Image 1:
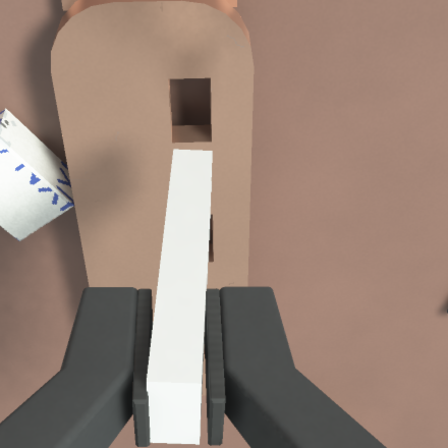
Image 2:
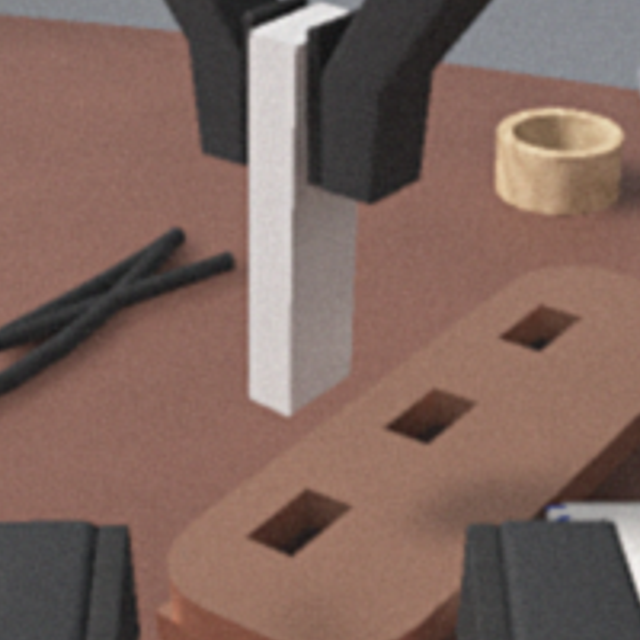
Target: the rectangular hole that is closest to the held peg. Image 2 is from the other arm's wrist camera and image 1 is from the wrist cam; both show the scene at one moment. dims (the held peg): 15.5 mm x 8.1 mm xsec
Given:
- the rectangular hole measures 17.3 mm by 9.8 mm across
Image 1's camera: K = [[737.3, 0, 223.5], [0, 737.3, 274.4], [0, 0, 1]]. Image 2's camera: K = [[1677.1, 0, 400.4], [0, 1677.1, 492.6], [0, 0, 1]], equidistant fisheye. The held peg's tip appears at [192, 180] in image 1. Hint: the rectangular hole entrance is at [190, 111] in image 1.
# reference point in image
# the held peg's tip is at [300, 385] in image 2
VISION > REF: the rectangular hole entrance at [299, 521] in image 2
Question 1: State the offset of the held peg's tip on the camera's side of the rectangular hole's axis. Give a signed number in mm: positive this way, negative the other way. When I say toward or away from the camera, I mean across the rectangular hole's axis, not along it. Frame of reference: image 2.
-1.2
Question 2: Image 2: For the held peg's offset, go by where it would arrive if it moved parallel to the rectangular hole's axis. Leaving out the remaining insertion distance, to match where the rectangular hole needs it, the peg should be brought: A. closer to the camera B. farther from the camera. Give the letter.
A
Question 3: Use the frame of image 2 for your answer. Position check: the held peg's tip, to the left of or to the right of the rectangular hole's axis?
Right
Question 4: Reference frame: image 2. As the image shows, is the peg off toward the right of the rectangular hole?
Yes
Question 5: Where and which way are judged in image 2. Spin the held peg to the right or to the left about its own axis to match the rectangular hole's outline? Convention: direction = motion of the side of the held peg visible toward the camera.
Right
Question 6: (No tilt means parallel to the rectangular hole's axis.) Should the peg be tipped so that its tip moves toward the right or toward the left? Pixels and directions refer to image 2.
Its tip should move toward the right.
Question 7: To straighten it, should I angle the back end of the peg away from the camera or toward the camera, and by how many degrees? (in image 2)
Away from the camera, 2 degrees
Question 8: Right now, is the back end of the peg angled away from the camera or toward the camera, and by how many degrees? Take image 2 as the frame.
Toward the camera, 2 degrees
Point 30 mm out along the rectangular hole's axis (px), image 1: [192, 186]
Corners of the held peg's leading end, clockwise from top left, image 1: [173, 149], [212, 150], [210, 210], [173, 208]
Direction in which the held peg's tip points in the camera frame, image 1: [0.02, -0.68, 0.73]
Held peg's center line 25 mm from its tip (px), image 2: [303, 247]
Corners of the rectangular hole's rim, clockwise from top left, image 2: [244, 537], [306, 488], [353, 506], [292, 557]
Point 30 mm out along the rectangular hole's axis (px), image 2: [293, 366]
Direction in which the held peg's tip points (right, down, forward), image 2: [-0.05, 0.80, 0.60]
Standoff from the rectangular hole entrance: 25.6 mm
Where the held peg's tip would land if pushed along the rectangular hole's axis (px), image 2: [305, 517]
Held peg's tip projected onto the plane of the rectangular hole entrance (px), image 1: [191, 117]
